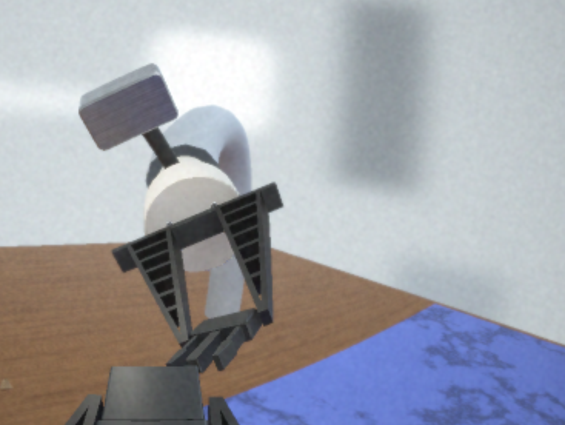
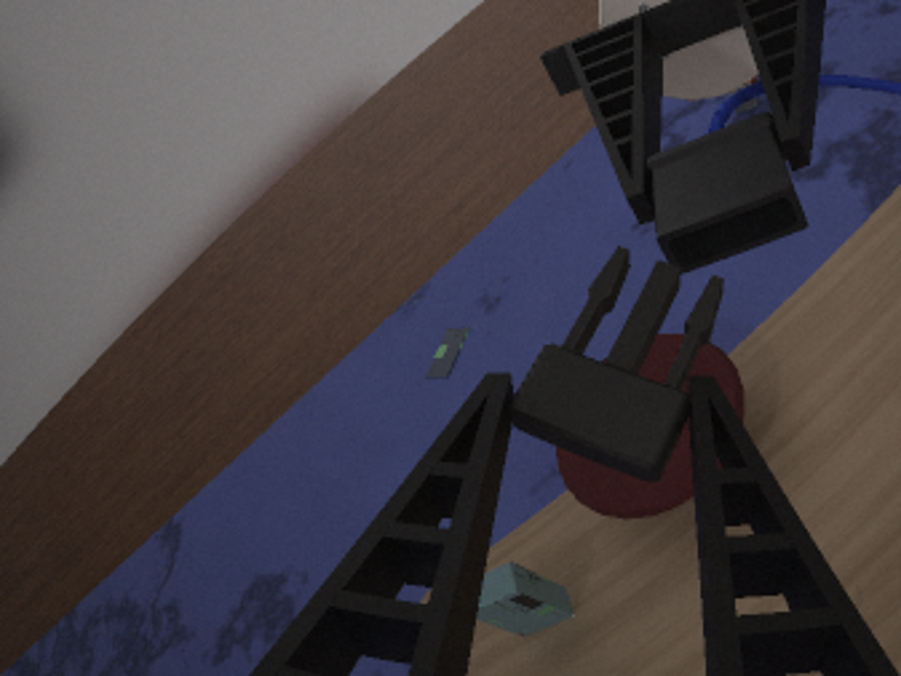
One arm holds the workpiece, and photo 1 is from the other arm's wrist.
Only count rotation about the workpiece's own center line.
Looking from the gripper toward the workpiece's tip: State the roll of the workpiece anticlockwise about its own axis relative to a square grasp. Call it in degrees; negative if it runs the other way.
2
